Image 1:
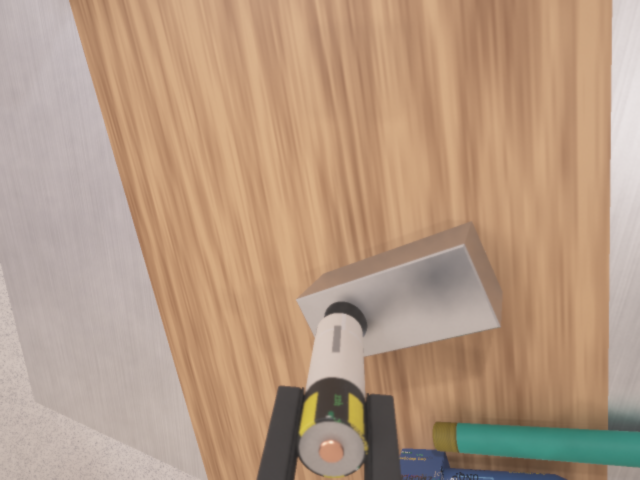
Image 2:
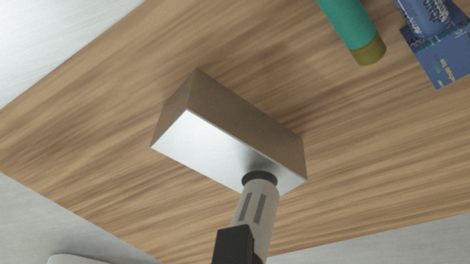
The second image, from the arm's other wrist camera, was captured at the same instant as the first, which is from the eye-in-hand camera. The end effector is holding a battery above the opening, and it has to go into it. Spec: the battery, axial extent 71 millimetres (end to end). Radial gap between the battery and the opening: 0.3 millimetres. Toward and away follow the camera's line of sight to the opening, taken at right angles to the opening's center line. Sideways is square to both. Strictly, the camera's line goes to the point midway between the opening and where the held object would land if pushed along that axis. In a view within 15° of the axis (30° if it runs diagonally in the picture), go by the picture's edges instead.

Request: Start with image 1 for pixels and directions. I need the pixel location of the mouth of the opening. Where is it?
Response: (345, 322)
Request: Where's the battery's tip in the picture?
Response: (339, 334)
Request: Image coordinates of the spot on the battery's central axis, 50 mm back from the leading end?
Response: (334, 405)
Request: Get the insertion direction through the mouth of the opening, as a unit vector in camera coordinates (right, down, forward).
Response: [0.40, -0.30, 0.87]
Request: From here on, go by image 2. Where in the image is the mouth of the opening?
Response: (259, 181)
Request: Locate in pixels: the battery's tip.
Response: (261, 193)
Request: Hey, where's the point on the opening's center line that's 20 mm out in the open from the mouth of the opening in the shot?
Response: (259, 211)
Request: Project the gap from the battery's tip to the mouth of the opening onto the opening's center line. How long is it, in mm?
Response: 9 mm
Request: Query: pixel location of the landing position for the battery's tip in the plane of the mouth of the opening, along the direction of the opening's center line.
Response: (261, 180)
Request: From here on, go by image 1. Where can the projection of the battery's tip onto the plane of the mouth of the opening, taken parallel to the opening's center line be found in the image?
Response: (346, 324)
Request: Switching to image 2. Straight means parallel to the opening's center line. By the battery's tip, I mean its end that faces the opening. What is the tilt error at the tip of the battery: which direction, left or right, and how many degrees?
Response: Right, 10°
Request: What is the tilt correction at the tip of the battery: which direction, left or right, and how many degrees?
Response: Left, 10°
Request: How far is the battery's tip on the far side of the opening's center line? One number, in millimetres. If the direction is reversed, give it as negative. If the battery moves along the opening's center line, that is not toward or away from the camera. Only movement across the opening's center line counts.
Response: -1
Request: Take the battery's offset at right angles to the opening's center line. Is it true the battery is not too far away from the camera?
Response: Yes
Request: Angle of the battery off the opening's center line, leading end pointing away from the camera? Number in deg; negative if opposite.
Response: +17
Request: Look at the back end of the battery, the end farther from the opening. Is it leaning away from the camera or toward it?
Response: Toward it
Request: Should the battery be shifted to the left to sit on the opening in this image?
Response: Yes
